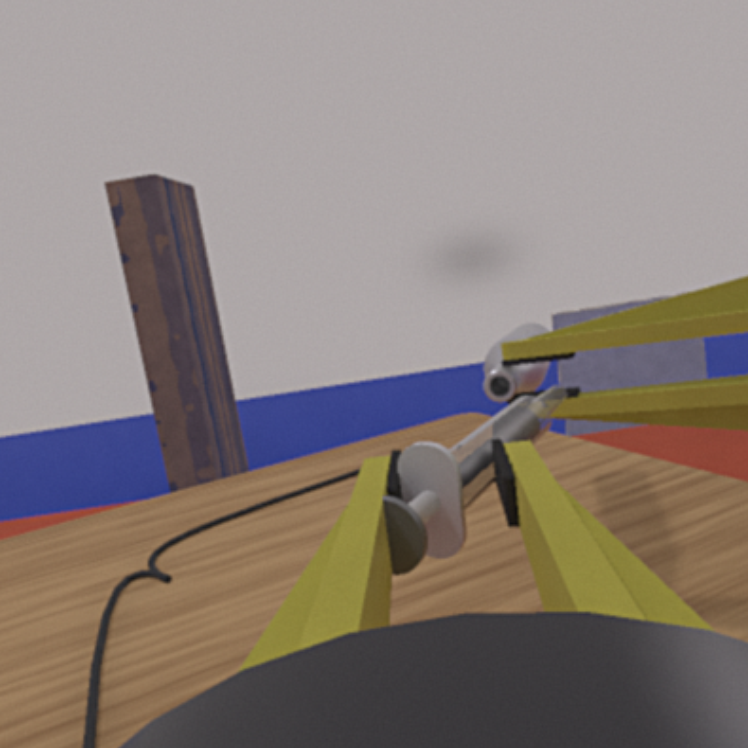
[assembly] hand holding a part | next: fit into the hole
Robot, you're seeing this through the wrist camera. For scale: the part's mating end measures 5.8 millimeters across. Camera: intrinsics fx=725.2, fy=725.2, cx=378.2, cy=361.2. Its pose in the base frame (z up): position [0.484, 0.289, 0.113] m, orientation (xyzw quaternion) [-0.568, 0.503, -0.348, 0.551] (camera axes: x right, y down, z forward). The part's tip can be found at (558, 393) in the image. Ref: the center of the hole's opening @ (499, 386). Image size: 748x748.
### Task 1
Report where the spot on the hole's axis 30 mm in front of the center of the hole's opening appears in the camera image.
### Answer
(487, 402)

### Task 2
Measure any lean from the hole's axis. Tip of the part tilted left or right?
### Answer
Right

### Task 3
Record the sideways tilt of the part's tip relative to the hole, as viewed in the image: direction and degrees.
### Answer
Right, 14°

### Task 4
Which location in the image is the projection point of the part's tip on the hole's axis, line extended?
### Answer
(493, 394)

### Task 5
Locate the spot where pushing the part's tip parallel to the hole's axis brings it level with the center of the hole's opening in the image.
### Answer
(559, 385)

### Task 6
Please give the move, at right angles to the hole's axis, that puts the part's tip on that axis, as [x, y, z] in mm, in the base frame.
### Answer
[0.1, 16.8, 1.6]

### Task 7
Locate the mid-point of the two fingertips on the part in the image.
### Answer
(448, 466)

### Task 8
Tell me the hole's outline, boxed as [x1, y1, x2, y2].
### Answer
[489, 375, 510, 396]

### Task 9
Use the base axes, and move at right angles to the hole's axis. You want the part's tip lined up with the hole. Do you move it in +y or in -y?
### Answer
+y

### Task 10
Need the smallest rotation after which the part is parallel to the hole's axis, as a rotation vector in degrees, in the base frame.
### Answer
[1, 4, 15]

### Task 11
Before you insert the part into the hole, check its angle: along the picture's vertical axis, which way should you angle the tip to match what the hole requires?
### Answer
Down

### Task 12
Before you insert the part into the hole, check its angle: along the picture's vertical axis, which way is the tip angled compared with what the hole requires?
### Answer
Up

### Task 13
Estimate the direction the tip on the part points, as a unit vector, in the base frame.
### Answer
[0.97, -0.26, -0.01]

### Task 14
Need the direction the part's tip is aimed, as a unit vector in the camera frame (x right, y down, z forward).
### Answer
[0.49, -0.20, 0.85]

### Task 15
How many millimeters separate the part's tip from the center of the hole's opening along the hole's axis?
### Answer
Unclear from nearly end-on: about 8 to 30 mm. A side view would settle it.
